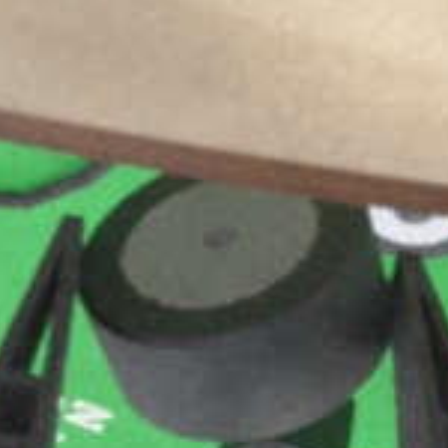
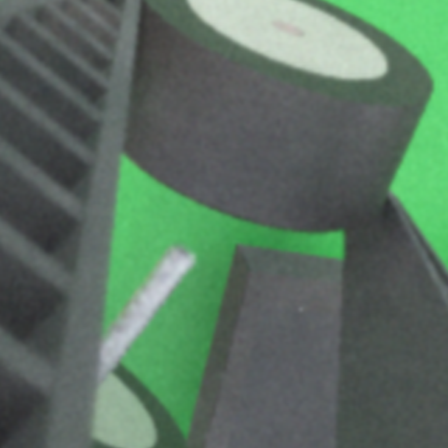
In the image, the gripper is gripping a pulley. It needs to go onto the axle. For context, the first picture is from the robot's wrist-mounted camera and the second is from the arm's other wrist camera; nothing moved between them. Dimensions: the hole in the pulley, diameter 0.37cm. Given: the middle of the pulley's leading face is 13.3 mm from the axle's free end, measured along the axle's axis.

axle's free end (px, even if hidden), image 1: [195, 105]
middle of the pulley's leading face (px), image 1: [218, 237]
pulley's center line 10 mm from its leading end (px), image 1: [242, 304]
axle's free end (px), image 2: [186, 248]
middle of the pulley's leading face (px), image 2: [239, 153]
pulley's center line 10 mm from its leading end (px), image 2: [271, 70]
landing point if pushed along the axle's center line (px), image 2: [165, 250]
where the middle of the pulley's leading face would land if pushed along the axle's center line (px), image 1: [224, 153]
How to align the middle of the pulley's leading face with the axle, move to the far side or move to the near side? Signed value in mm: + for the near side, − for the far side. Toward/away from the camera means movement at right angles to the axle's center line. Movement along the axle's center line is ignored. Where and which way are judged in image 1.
-6.3
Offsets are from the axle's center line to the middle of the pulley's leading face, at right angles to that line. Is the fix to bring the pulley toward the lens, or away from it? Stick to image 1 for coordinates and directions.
Away from the lens, 6.3 mm.
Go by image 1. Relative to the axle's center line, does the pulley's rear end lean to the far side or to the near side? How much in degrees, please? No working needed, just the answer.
near side, 12°
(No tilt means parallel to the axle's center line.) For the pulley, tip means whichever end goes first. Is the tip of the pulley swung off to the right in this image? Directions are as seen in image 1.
No.
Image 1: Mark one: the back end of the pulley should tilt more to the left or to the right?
left
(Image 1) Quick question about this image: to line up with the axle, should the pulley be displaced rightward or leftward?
It should be displaced leftward.
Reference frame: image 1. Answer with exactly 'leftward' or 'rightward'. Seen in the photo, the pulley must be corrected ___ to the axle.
leftward
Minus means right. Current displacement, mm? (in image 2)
1.8 mm
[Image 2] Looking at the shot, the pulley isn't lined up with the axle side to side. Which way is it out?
Left
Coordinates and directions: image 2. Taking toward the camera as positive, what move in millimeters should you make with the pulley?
-6.9 mm
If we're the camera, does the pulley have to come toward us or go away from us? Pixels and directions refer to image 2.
away from us
